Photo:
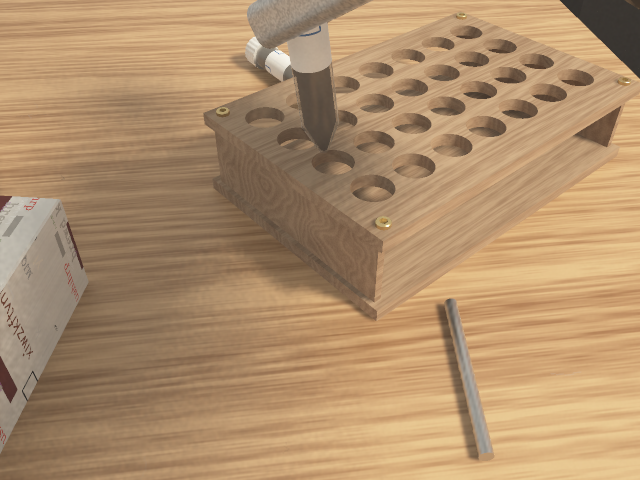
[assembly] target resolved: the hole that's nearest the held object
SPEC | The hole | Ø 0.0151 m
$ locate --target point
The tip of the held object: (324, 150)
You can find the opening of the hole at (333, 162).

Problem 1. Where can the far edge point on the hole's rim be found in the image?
(333, 150)
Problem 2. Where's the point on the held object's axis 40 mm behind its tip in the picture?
(309, 45)
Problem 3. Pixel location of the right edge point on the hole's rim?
(354, 162)
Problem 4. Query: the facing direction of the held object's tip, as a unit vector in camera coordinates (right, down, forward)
[0.11, 0.69, 0.72]
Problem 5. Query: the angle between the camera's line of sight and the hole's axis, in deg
55.4°
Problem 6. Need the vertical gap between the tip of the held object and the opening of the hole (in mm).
4 mm
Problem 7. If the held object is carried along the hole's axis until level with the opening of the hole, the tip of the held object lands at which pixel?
(324, 158)
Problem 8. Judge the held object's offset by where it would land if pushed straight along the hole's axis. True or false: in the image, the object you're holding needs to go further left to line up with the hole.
False
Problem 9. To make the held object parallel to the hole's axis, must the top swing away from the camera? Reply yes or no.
Yes
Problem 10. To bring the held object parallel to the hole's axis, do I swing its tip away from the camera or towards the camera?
Towards
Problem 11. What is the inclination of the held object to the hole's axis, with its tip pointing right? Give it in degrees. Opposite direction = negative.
6.6
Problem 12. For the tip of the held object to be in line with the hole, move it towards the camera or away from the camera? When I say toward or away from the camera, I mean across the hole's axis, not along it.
Towards
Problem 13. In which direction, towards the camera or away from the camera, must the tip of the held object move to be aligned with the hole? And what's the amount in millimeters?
Towards, 2 mm
